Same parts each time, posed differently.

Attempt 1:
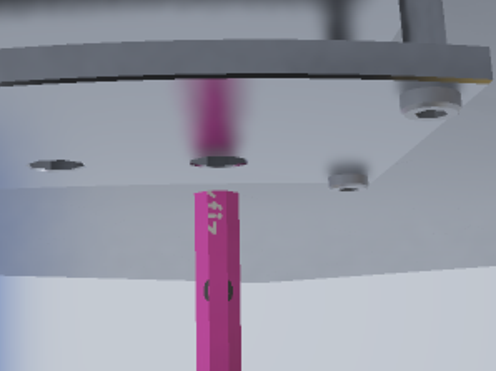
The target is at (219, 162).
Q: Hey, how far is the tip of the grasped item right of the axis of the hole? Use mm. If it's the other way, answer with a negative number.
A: -0.5
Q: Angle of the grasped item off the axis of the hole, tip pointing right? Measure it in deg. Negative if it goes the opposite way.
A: 0
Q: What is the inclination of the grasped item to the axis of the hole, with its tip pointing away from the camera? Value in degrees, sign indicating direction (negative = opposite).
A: 0
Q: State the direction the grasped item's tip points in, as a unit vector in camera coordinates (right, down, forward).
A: [-0.01, -1.00, 0.04]

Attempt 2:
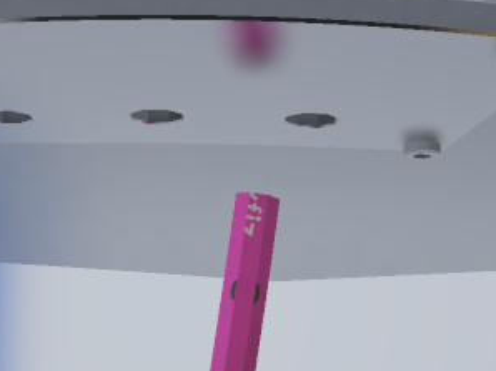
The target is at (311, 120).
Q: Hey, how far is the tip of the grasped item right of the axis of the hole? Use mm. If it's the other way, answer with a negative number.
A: -8.8
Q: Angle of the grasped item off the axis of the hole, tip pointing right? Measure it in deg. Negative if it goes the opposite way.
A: 7
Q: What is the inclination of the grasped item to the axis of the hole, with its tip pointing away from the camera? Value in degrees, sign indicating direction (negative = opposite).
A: 1
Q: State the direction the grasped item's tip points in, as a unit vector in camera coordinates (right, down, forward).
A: [0.15, -0.99, 0.05]
